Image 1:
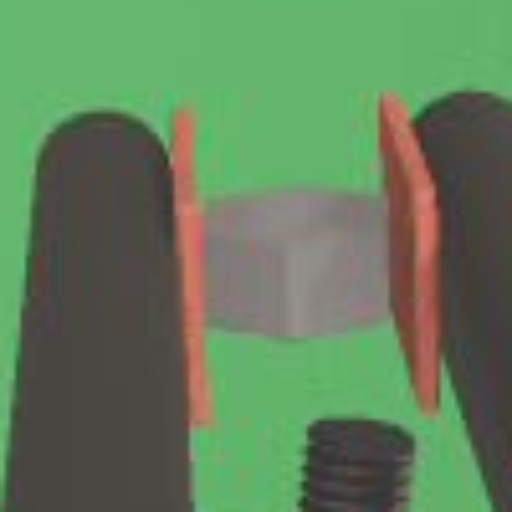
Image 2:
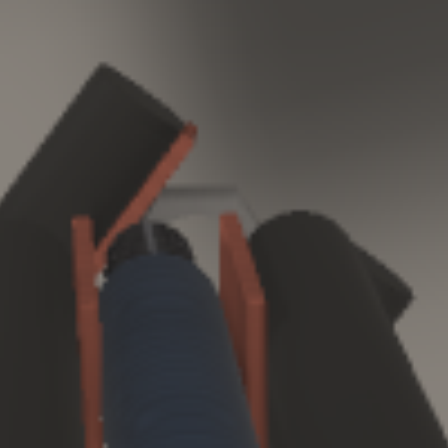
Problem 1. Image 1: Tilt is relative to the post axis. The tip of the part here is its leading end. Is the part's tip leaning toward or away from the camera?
It's leaning away from the camera.
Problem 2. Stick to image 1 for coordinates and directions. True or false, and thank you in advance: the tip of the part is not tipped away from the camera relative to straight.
False
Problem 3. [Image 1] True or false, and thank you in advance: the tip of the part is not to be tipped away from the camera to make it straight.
True
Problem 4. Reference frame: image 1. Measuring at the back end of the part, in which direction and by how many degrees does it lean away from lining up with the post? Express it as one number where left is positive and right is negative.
+8°
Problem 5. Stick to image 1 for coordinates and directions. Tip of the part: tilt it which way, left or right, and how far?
8° to the left
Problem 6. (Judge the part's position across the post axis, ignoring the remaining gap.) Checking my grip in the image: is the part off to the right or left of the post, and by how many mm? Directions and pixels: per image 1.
Left, 4.1 mm
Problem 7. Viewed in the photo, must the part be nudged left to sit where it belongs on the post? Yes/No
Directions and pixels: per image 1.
No
